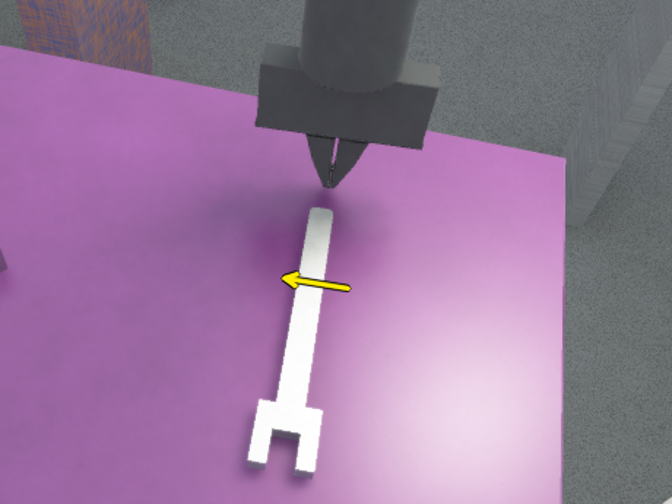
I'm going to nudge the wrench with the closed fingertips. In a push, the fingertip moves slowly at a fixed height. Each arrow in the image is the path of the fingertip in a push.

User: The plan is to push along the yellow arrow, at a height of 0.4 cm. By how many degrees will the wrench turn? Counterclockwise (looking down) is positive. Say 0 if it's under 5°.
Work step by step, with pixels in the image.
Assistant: The push goes from (348, 288) to (284, 278).
In the image, it goes mostly left.
The center of mass is at (301, 336).
The push's line passes above the center of mass.
Pushing left, above the center of mass, turns it counterclockwise.
Answer: 18
